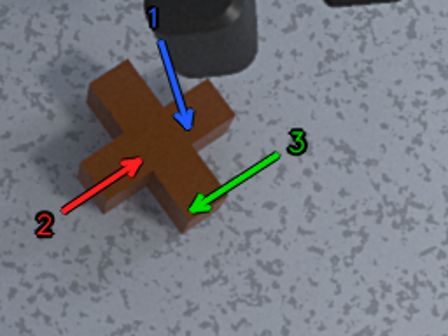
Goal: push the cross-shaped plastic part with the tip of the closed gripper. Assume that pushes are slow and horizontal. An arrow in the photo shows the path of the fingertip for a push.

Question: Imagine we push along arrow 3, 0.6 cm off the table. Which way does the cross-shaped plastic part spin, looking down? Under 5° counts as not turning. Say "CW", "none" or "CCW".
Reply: CW
